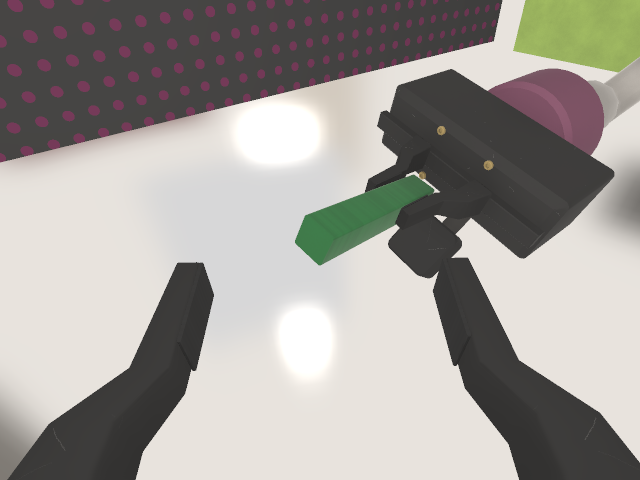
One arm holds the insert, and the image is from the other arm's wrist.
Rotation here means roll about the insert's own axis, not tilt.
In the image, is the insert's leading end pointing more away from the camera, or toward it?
toward
